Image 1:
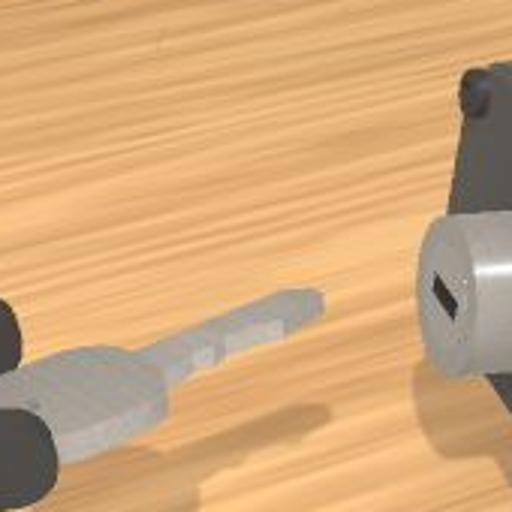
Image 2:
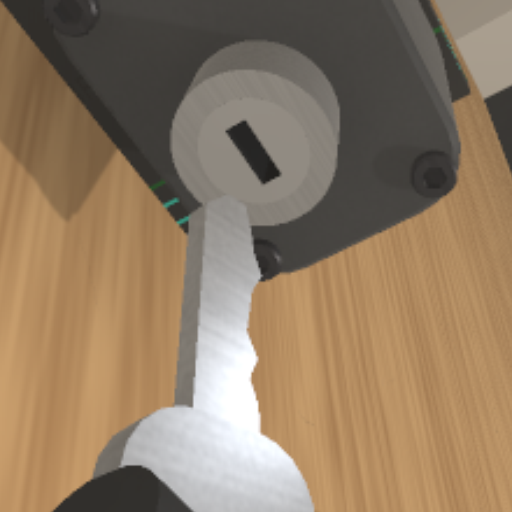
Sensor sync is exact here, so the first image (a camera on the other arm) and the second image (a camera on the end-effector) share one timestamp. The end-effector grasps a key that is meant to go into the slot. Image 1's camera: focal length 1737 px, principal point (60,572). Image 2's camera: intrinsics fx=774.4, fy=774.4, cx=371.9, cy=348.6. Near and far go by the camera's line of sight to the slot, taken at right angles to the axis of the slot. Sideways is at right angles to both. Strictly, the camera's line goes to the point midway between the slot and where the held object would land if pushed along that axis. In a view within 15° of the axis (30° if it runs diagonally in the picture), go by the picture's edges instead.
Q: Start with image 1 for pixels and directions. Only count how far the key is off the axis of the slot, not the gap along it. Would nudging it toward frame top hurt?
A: Yes

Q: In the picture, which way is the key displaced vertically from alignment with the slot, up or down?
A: Up

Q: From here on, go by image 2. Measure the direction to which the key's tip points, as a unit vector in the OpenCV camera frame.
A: [-0.06, -0.85, 0.52]

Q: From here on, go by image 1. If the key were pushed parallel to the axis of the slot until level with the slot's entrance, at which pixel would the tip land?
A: (441,289)

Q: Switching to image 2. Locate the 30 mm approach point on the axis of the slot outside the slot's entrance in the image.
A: (214,288)

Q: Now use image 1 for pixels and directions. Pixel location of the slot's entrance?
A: (445,297)

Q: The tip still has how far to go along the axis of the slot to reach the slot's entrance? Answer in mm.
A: 16.5 mm

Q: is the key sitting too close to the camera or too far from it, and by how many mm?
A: too far from the camera, 1.2 mm

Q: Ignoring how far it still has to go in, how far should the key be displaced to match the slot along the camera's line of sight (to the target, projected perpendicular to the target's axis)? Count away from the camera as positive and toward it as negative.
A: -1.2 mm

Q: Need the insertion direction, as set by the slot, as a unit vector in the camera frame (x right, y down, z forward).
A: [0.98, -0.10, 0.15]

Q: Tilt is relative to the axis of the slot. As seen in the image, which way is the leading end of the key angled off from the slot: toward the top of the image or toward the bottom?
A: top

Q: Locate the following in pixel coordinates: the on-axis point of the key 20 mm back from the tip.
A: (186,354)

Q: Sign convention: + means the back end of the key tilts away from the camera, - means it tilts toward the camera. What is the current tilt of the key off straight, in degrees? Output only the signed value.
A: -14

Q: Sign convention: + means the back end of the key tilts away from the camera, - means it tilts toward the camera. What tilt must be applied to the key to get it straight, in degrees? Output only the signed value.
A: +14

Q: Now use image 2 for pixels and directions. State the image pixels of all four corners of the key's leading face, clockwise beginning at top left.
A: (211,205), (228,194), (245,205), (228,216)

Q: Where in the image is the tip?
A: (228,205)

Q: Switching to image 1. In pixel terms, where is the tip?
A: (318,299)

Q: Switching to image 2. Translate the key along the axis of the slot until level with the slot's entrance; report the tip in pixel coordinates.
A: (248,141)

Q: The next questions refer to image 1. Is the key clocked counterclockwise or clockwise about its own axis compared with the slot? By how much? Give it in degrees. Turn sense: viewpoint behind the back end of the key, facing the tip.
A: counterclockwise, 11°

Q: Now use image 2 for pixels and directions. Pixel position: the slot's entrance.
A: (254,152)

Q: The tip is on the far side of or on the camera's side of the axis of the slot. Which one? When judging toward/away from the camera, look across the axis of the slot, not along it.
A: camera's side

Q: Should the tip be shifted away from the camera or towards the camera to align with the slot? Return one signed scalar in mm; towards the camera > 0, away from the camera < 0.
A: -1.1

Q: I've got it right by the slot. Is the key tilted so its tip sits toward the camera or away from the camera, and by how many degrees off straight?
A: Tip toward the camera, 18°

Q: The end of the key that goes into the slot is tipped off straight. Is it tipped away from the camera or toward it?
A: toward

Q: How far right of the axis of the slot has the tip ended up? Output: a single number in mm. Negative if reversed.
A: -1.0

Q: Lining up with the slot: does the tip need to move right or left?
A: right
